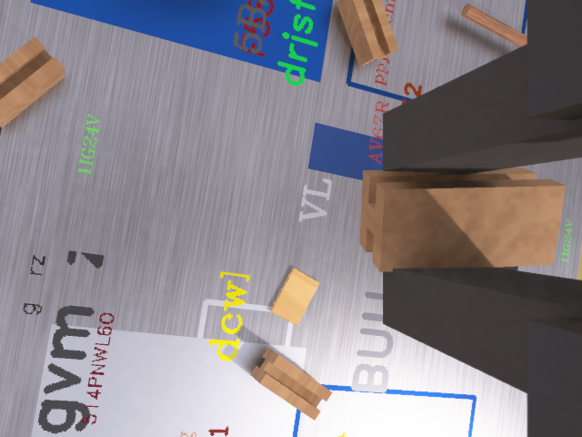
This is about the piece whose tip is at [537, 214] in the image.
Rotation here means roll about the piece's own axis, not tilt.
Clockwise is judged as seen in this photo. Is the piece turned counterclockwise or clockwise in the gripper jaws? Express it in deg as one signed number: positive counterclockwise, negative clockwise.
-17
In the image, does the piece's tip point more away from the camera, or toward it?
away
